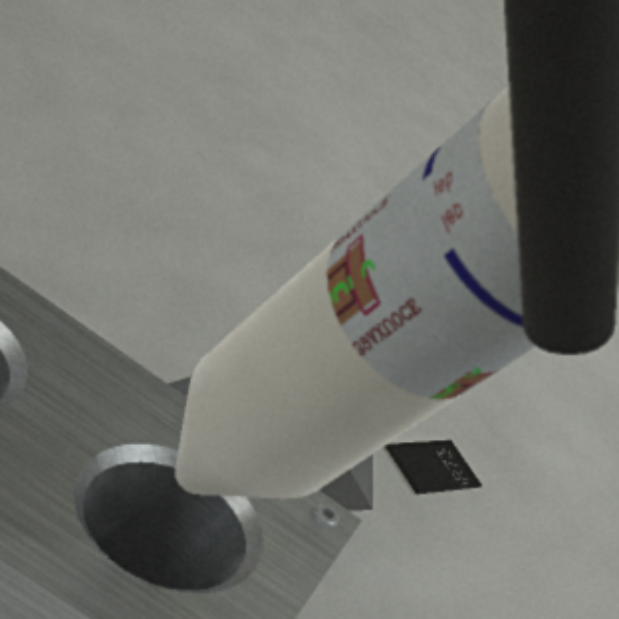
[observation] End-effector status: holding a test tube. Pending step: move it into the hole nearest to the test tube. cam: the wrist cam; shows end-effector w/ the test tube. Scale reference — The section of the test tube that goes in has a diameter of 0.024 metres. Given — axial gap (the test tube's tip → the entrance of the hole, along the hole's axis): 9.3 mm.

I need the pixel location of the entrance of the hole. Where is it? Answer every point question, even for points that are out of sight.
(172, 515)
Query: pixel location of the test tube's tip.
(193, 475)
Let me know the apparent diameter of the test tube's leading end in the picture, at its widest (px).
41 px
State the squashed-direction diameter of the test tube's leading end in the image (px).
33 px
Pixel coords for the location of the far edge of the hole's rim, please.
(201, 469)
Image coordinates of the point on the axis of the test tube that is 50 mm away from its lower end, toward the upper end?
(389, 326)
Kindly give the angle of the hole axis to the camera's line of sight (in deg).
47.2 degrees
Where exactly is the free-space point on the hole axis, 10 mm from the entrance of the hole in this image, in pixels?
(199, 473)
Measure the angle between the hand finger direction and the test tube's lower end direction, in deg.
43.6 degrees
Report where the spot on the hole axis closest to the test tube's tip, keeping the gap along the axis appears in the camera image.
(197, 476)
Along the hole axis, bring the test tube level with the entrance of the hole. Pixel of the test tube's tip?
(169, 515)
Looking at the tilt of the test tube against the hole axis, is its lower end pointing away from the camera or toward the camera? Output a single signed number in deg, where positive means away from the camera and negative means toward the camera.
+14.9
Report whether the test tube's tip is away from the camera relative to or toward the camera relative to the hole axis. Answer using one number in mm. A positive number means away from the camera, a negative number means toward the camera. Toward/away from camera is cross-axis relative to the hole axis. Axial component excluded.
0
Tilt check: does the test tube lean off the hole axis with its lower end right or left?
left
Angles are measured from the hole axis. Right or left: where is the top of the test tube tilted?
right
